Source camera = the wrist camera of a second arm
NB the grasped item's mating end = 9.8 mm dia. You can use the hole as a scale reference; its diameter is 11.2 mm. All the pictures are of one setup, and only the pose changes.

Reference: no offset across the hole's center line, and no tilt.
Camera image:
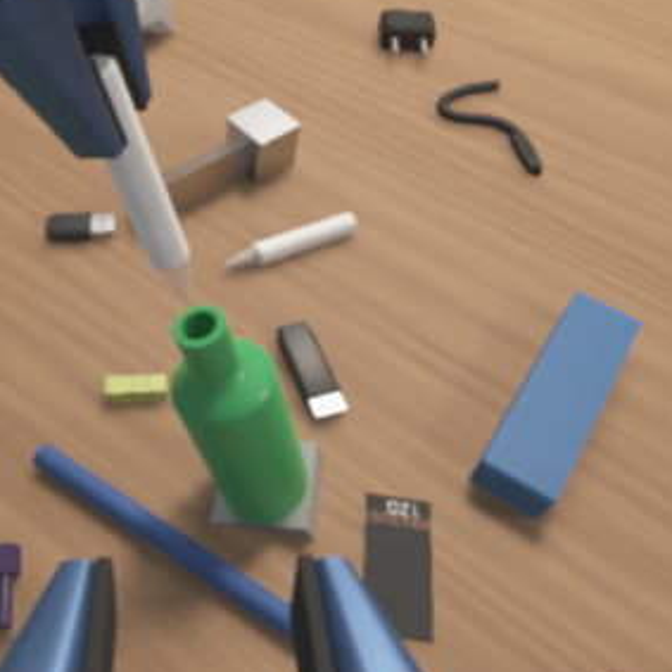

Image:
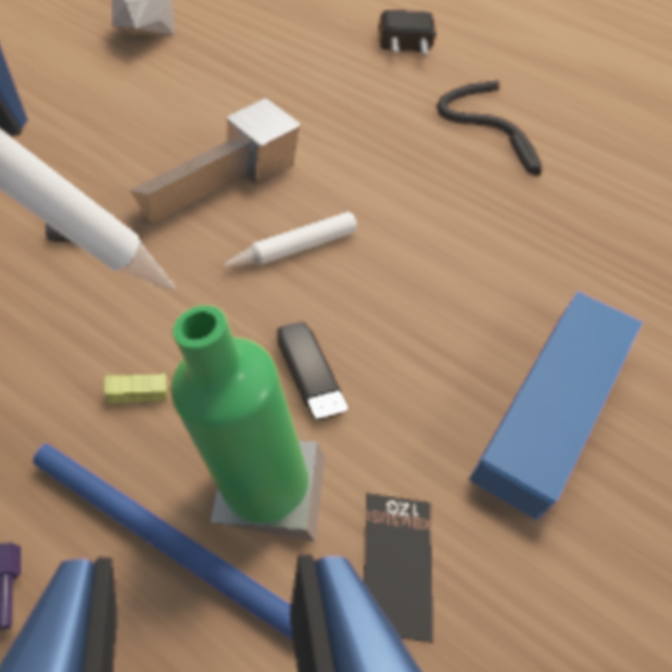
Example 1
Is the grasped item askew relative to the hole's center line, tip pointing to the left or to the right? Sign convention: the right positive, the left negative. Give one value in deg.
25.2

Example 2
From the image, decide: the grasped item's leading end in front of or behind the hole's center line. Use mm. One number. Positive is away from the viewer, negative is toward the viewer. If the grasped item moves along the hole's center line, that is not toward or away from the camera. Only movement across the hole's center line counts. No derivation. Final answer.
-2.3

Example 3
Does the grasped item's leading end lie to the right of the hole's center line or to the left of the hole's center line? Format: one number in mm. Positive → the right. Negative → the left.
-2.7

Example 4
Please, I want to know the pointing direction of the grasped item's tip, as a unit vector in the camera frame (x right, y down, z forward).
[0.66, 0.45, 0.60]

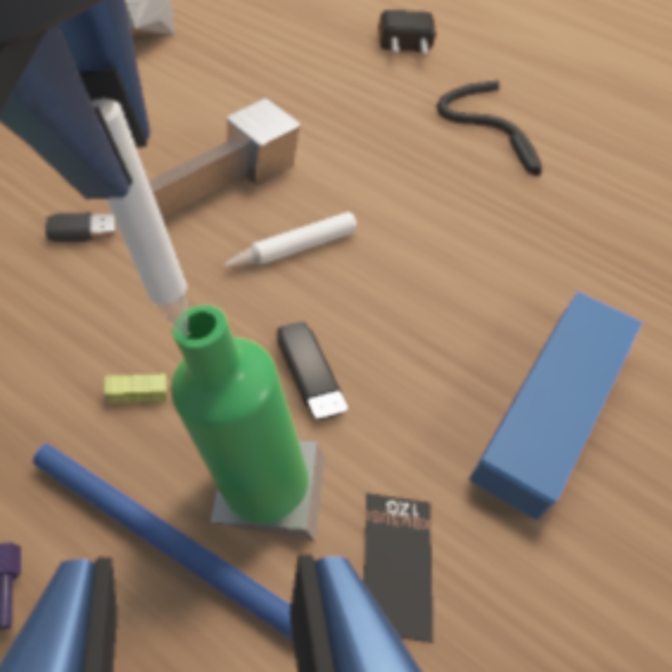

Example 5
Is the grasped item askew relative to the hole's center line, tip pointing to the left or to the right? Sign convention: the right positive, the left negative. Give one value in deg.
-1.6

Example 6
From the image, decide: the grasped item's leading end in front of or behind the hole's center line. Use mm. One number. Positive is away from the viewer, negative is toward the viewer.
-2.7

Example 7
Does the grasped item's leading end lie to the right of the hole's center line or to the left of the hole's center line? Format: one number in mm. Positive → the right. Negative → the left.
-4.8

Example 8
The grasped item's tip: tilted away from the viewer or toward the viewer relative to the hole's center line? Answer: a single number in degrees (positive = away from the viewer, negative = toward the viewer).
-2.2

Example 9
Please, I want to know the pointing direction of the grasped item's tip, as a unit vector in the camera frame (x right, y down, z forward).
[0.24, 0.63, 0.74]

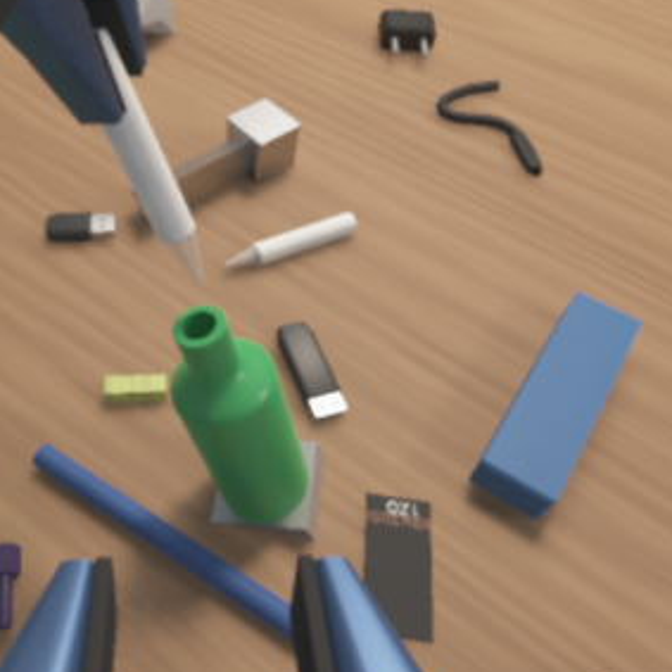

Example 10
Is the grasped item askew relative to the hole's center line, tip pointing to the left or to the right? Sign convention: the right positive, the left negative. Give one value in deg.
3.3

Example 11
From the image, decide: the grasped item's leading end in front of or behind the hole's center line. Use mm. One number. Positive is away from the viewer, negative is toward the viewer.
7.6

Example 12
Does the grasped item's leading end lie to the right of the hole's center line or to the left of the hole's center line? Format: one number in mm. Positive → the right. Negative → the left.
5.4

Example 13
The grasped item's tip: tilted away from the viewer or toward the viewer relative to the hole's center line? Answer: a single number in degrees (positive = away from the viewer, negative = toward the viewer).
-11.3

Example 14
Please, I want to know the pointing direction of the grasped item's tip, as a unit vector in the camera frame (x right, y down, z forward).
[0.36, 0.70, 0.62]

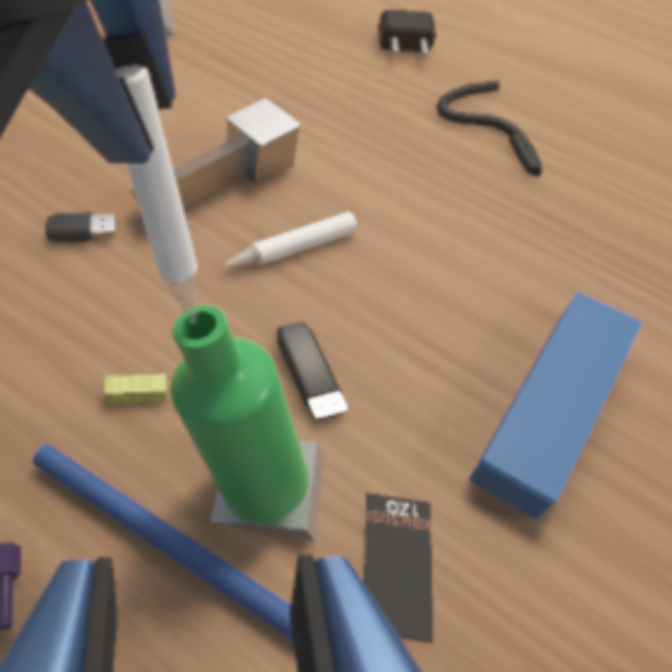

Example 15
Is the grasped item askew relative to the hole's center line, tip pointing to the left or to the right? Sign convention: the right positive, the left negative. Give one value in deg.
-6.2

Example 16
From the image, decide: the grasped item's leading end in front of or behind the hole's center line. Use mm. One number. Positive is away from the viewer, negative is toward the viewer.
0.9

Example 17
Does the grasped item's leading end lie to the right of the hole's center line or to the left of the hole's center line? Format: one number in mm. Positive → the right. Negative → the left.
-1.3

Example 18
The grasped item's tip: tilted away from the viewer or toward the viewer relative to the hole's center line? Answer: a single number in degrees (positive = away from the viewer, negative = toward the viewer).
-10.0

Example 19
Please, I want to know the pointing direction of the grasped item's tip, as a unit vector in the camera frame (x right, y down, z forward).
[0.20, 0.74, 0.64]

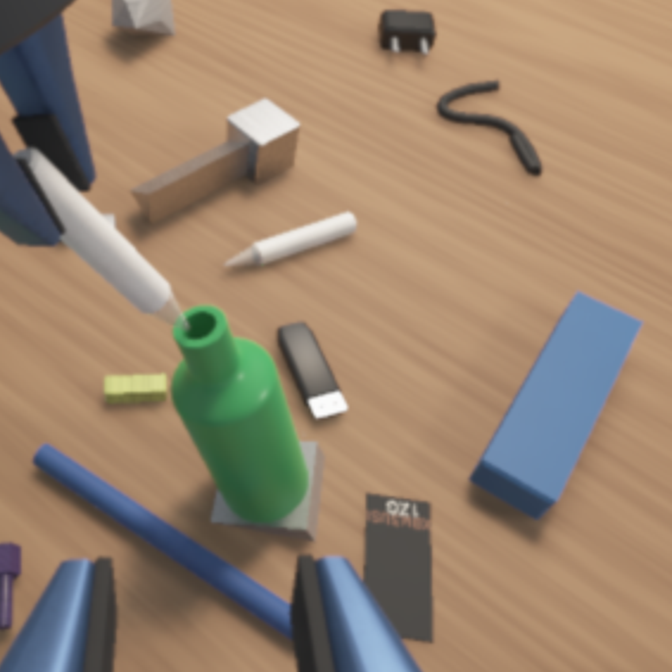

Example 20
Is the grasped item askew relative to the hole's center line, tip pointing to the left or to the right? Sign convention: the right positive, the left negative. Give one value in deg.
14.9

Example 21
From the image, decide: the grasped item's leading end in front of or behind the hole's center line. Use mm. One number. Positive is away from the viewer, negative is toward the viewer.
-1.4

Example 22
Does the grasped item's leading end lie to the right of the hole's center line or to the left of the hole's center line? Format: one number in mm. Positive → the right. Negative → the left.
-3.8

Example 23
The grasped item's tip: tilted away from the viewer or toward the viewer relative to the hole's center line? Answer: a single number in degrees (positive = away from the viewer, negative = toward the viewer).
2.5

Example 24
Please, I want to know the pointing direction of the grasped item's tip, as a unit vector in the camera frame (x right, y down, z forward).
[0.47, 0.44, 0.76]

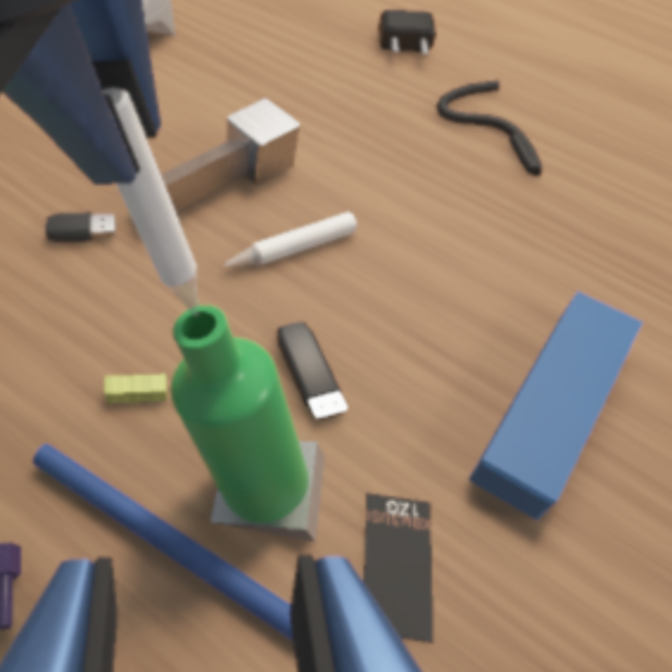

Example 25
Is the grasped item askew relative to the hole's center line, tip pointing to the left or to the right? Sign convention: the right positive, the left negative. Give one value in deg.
0.3

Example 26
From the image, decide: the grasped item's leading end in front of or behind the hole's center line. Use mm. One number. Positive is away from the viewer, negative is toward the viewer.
4.8

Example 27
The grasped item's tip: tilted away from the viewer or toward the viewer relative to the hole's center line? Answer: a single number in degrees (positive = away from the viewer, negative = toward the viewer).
-0.3

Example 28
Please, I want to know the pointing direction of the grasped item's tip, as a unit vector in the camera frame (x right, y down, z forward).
[0.27, 0.59, 0.76]

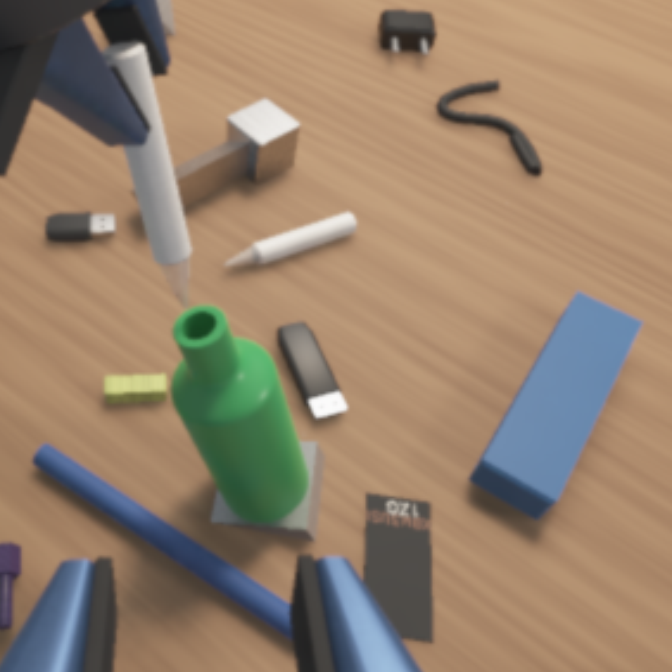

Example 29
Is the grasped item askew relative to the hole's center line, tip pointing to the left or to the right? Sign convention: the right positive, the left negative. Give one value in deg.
-7.7

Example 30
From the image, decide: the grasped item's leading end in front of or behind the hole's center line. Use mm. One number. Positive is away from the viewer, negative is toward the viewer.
3.9

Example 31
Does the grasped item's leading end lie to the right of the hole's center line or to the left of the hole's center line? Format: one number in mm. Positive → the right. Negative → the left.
-1.5

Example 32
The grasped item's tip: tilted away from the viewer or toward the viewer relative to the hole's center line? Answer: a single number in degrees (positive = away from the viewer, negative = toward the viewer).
-11.5

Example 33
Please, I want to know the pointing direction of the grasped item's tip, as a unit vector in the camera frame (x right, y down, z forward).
[0.19, 0.77, 0.62]
